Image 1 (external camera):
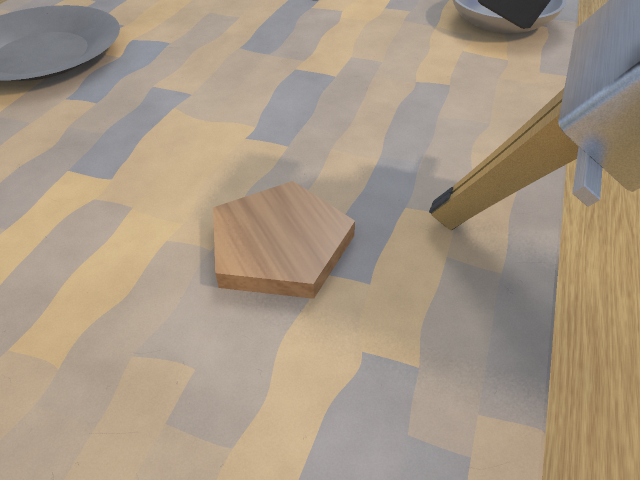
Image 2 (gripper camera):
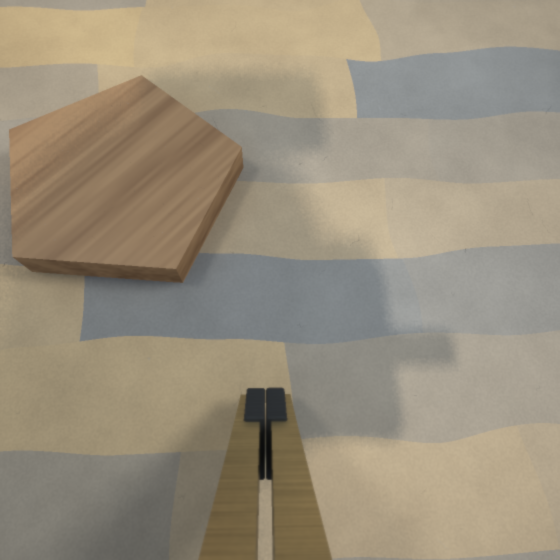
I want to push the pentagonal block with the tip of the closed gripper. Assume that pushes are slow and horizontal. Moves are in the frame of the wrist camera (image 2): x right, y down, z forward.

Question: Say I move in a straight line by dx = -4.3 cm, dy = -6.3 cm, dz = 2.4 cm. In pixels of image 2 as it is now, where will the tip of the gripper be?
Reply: (146, 214)

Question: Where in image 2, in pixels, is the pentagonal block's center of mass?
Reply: (123, 179)

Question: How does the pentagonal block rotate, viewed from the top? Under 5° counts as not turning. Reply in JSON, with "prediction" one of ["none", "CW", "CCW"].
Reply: {"prediction": "none"}
